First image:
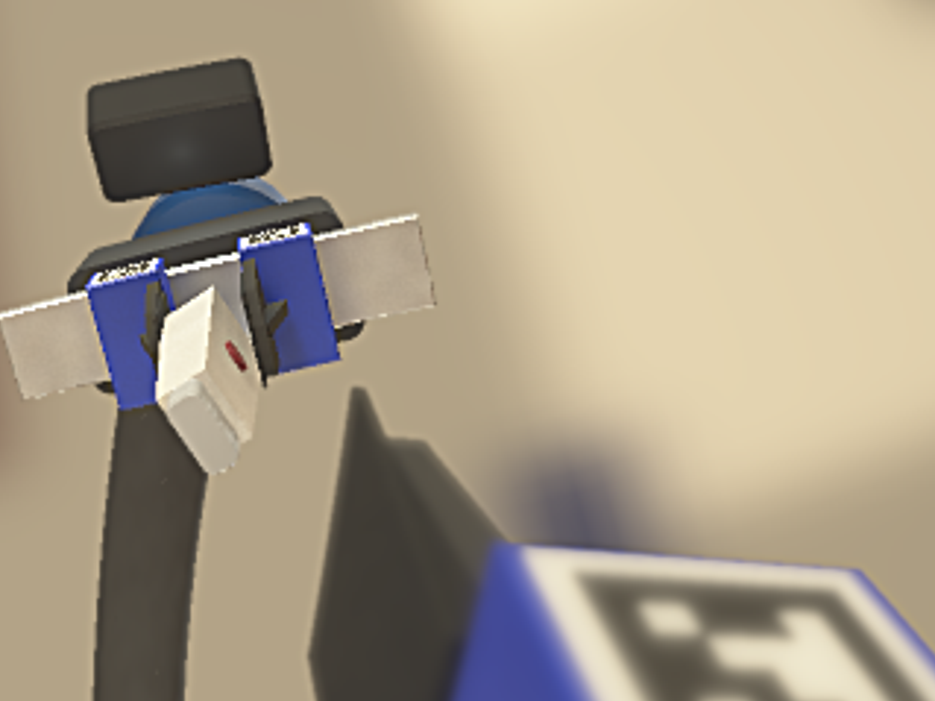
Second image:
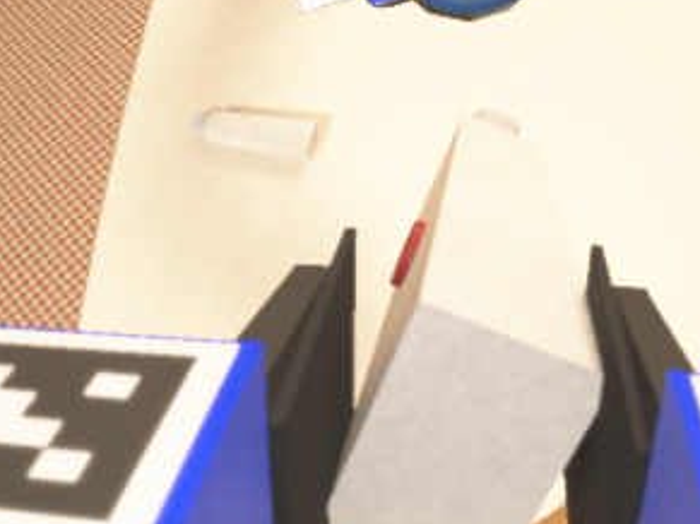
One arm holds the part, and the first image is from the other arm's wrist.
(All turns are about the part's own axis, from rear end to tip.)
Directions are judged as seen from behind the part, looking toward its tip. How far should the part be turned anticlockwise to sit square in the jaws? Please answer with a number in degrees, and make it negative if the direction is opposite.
20
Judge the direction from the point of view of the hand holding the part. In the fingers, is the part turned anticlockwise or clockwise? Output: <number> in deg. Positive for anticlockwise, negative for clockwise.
-20
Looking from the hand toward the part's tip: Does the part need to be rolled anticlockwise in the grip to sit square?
Yes
